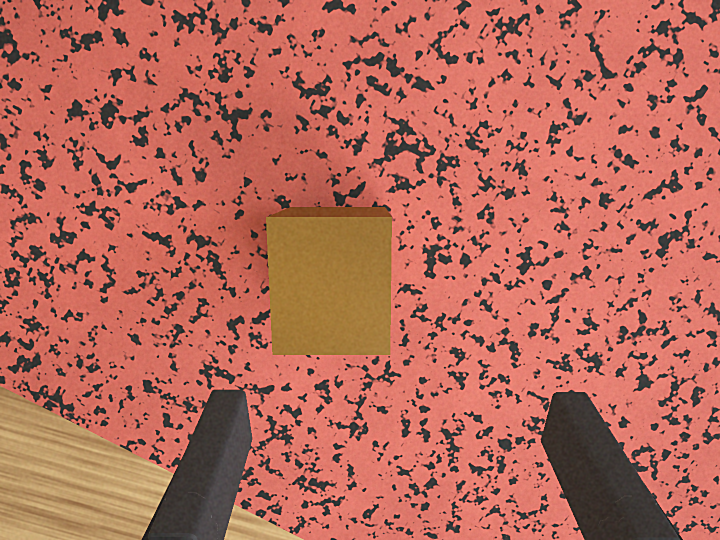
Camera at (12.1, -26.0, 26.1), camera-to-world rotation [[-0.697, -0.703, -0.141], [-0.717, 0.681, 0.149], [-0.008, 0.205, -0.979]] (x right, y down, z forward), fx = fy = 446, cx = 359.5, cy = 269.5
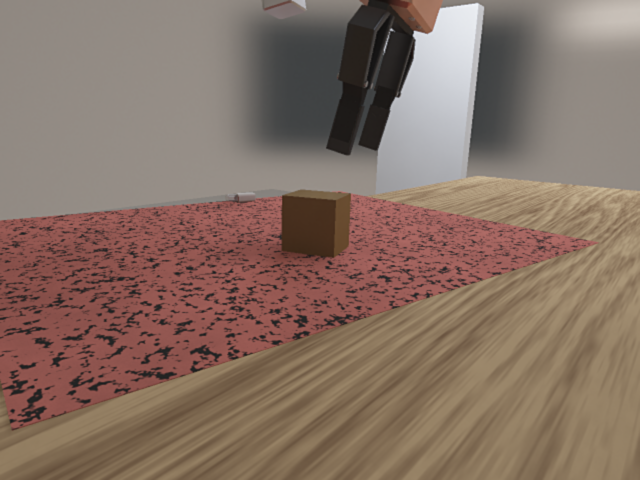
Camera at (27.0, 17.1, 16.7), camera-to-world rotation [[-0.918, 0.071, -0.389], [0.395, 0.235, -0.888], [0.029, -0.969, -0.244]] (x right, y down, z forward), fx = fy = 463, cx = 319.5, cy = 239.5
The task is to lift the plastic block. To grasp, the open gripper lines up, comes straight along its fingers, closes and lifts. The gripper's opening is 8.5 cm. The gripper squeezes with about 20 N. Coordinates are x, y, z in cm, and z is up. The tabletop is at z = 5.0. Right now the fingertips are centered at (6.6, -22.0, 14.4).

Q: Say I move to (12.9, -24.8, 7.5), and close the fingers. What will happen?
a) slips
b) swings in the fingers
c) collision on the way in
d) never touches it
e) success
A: e

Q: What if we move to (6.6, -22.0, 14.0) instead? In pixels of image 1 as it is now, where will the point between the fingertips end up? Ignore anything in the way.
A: (397, 410)

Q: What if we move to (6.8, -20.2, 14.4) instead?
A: (346, 452)

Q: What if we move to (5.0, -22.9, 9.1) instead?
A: (430, 361)

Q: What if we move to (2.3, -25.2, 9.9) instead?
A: (524, 376)
